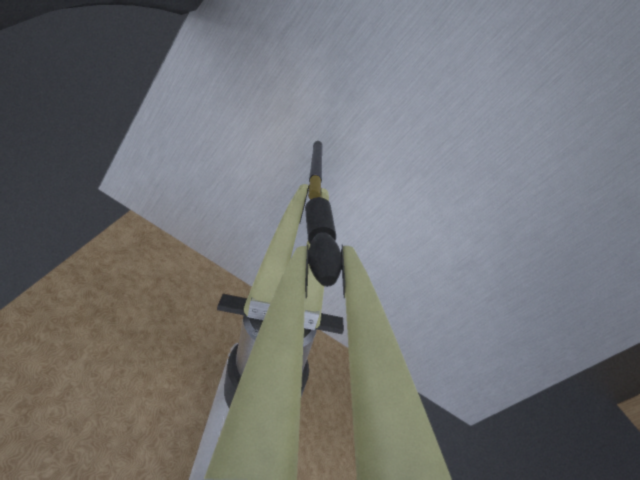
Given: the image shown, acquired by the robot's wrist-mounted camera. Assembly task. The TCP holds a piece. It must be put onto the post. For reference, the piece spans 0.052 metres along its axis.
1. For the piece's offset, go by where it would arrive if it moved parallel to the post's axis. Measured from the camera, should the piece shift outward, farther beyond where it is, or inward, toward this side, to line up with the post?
Inward

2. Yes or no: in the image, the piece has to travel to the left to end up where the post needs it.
Yes

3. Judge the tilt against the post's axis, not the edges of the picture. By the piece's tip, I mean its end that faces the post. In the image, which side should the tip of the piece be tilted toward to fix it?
Right

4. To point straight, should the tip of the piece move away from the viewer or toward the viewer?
away

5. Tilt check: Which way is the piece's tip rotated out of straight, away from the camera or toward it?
The tip is rotated 14° toward the camera.
